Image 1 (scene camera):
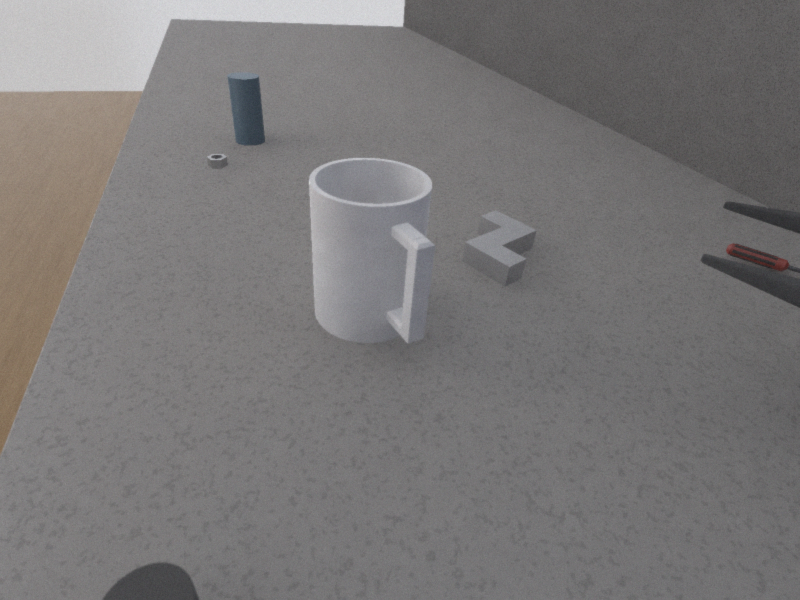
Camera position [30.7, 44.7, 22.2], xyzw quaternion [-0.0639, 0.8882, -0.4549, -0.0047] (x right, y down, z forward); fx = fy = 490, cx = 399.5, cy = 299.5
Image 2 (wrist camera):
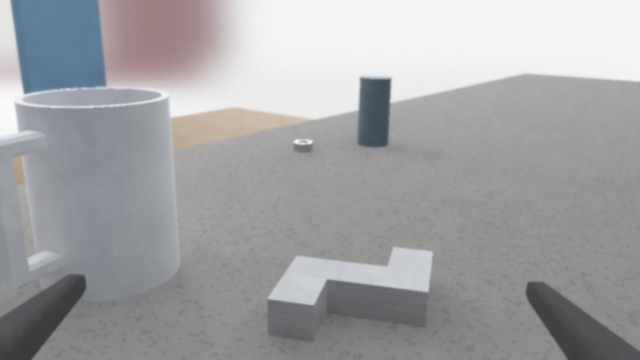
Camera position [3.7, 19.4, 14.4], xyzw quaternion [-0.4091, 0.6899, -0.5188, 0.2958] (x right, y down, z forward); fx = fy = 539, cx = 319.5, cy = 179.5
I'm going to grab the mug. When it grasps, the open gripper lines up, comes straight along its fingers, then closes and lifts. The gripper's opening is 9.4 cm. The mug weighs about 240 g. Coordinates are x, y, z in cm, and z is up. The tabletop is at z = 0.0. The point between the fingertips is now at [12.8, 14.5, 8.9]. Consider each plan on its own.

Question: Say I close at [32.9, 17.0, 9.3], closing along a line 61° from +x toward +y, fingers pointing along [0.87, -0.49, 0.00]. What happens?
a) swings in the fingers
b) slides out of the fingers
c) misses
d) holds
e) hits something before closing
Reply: b

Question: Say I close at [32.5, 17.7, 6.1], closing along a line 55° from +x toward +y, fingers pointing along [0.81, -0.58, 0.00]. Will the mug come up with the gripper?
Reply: Yes.

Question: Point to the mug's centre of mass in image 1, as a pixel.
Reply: [372, 262]

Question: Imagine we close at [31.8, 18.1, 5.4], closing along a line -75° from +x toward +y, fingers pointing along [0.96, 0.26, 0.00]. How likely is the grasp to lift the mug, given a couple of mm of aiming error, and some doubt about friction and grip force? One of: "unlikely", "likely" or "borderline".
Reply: unlikely

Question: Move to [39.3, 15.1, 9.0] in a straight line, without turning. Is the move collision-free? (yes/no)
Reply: no

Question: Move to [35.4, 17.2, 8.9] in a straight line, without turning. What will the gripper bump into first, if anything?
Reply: The mug
